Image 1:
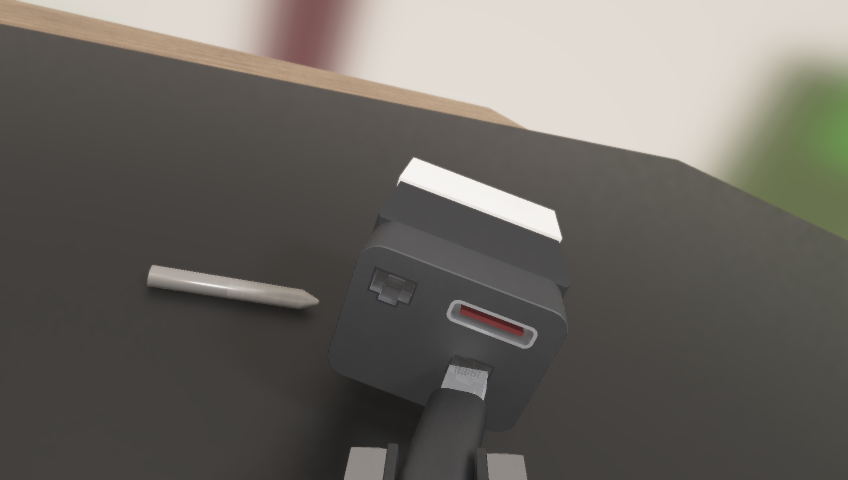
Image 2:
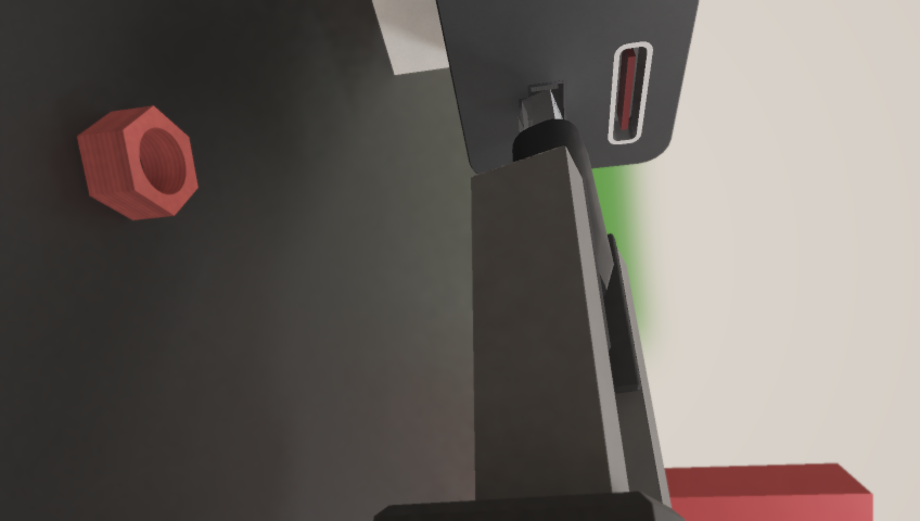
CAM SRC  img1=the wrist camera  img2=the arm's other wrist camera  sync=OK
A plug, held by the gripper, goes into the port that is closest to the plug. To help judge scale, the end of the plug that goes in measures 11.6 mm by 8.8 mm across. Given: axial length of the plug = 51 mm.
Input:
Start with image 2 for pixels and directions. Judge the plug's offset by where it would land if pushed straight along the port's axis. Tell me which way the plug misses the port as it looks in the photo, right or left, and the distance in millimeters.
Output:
Left, 0.9 millimeters
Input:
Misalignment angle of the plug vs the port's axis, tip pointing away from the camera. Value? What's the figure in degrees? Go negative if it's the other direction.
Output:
+7.3
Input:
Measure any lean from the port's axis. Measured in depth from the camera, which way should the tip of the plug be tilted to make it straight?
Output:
Toward the camera
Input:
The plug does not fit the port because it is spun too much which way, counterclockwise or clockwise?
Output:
counterclockwise
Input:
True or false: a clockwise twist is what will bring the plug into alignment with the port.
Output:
True
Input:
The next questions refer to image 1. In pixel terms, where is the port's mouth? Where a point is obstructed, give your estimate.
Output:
[469, 369]
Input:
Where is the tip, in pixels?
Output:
[468, 376]
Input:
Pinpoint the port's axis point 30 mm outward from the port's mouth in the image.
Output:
[461, 445]
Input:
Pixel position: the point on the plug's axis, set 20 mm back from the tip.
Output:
[454, 421]
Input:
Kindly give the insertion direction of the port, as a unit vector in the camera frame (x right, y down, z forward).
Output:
[0.15, -0.39, 0.91]
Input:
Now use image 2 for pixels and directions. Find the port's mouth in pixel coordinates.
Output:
[547, 107]
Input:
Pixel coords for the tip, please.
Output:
[545, 115]
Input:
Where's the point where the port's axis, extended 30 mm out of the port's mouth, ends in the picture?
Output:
[561, 205]
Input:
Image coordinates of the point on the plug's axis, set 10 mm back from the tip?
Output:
[548, 140]
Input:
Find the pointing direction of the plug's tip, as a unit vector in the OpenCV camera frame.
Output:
[0.03, -0.72, 0.69]
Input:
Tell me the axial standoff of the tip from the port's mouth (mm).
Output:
2.5
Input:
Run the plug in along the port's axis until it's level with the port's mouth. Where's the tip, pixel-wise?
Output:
[544, 108]
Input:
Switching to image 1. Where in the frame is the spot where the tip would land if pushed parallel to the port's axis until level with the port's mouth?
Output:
[468, 371]
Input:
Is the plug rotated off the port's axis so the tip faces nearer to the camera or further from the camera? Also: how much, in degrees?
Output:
2.3 degrees further
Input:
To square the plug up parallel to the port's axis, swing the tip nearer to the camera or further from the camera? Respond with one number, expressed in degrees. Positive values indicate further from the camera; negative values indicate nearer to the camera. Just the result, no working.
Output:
-2.3
